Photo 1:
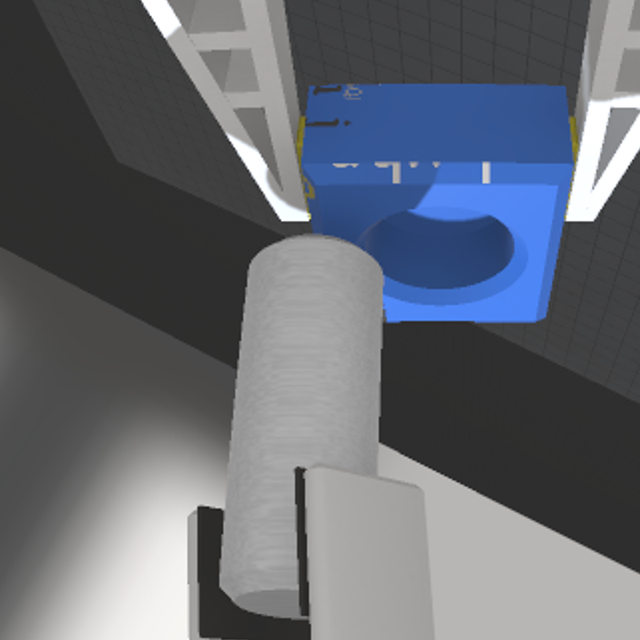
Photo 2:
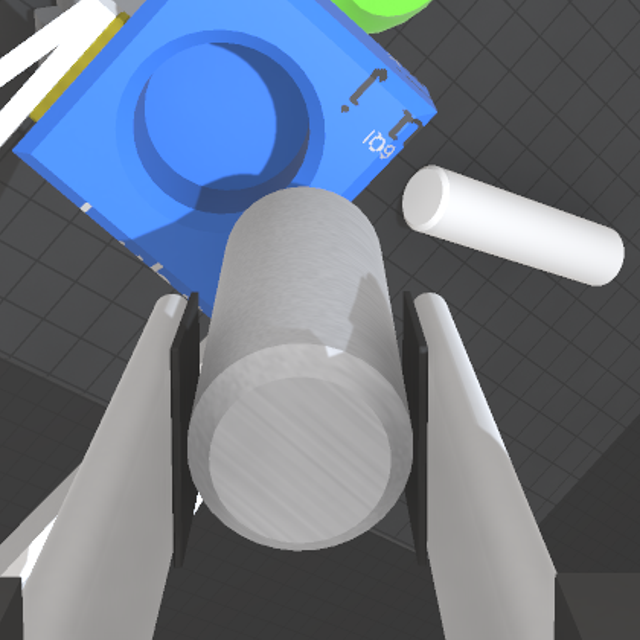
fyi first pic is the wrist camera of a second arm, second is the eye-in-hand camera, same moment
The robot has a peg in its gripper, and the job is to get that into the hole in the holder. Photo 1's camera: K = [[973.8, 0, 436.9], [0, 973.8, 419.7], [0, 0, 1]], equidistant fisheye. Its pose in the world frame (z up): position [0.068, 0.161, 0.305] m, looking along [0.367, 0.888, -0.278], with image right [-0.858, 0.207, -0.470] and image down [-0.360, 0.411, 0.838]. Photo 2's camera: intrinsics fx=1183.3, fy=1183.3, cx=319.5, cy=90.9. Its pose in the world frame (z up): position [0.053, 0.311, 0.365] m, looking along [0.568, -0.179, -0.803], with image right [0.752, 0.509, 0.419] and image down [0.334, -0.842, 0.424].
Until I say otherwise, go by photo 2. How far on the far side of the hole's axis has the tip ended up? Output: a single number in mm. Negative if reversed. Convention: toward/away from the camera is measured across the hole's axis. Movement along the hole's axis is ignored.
13.0
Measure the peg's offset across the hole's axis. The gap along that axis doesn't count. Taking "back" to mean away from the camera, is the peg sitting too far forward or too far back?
too far back
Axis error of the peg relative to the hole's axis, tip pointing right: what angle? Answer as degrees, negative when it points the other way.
0
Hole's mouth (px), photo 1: (440, 259)
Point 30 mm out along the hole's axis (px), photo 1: (440, 451)
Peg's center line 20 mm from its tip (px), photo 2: (302, 322)
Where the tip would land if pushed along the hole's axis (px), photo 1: (318, 245)
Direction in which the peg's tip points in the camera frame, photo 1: [0.00, -0.91, 0.42]
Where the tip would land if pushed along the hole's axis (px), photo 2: (303, 246)
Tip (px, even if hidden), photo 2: (303, 256)
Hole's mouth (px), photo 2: (220, 133)
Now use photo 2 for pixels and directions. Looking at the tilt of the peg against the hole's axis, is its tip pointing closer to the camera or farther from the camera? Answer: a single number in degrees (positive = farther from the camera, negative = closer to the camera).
0
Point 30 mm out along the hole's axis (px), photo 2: (196, 209)
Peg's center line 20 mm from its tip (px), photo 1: (307, 392)
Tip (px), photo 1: (316, 264)
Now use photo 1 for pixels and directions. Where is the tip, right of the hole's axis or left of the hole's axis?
Left
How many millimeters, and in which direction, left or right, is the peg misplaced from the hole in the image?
17.5 mm, left
